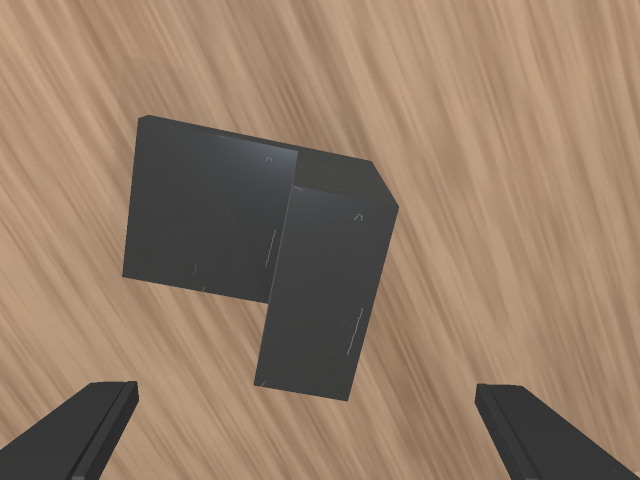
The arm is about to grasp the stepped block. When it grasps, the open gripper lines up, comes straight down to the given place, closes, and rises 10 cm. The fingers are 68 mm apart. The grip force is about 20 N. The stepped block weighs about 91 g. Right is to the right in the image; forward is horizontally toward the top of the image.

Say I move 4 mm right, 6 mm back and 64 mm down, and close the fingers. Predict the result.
It's held firmly, and lifts cleanly.

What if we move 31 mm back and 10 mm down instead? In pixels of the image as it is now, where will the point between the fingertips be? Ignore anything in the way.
[309, 479]

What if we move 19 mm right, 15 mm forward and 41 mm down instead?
[379, 251]

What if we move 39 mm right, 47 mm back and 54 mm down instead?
[429, 417]

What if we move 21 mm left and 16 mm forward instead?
[198, 320]

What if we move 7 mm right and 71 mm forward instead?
[346, 9]
